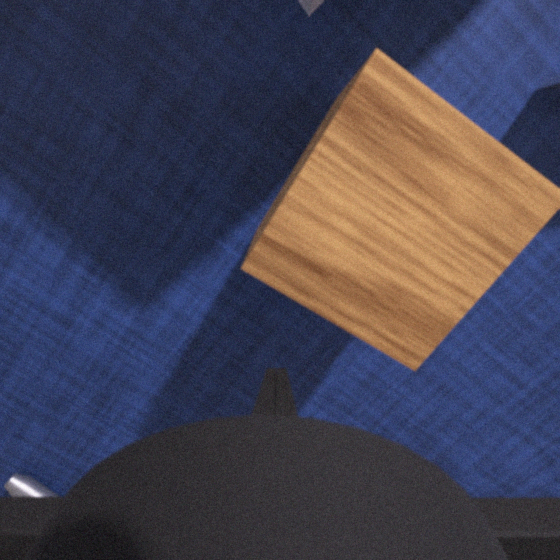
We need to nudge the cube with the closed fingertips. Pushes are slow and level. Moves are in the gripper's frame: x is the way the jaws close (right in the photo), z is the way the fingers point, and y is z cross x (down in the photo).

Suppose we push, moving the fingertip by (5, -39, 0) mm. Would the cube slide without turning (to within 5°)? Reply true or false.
false

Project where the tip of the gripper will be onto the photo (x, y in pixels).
(294, 243)

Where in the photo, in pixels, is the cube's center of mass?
(370, 216)
